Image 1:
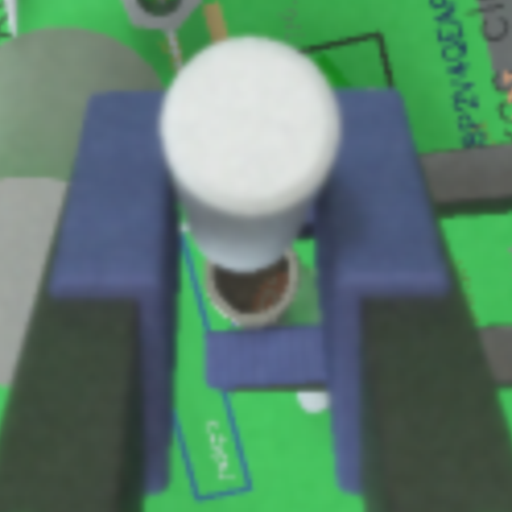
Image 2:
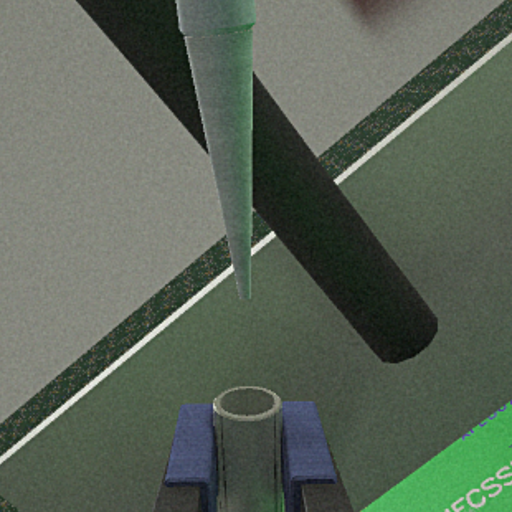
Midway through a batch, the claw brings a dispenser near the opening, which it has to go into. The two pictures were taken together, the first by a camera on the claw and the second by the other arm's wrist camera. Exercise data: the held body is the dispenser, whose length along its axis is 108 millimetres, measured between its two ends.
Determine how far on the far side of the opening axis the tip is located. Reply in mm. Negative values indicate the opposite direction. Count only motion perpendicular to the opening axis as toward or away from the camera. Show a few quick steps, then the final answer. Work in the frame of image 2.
Tip at (245, 297), opening at (247, 401)
Gap along the axis ≈ 24.3 mm
Pushed straight in, it lands at (249, 405)
Its miss has a component of 3.7 px nearer to the camera
Scale that way ≈ 2.33 px/mm
Offset = 3.7 / 2.33 = 1.6 mm
Answer: -1.6

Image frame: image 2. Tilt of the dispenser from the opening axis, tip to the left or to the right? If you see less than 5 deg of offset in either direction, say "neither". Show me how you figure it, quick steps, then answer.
Tip at (245, 297)
50 mm back along its center line: (218, 29)
If it were straight, that would be at (235, 28)
The difference has a component of 17.2 px to the left
At about 5.89 px/mm, that's 17.2 / 5.89 = 2.9 mm
Its tail end leans asin(2.9 / 50) = 3° that way, so its tip points to the right
Answer: neither

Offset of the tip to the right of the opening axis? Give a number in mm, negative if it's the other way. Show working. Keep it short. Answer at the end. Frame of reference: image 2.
Tip at (245, 297), opening at (247, 401)
Gap along the axis ≈ 24.3 mm
Pushed straight in, it lands at (249, 405)
Its miss has a component of 1.6 px to the right
Scale that way ≈ 4.68 px/mm
Offset = 1.6 / 4.68 = 0.3 mm
Answer: 0.3

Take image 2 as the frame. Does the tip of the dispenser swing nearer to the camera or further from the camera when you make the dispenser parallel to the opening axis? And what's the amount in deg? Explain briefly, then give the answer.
If it were straight, the dispenser would be seen about 70° from end-on
It's seen about 63° from end-on
Its tail end leans 70 - 63 = 7° nearer to the camera, so its tip points further from the camera
Answer: nearer, 7 deg
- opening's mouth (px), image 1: (251, 273)
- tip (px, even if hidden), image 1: (240, 248)
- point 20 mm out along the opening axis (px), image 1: (233, 255)
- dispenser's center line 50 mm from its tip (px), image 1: (243, 209)
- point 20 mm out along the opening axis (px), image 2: (244, 314)
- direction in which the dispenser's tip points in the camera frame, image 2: [0.11, 0.89, 0.43]
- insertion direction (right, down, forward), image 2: [0.05, 0.95, 0.31]
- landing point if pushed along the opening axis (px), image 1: (261, 270)
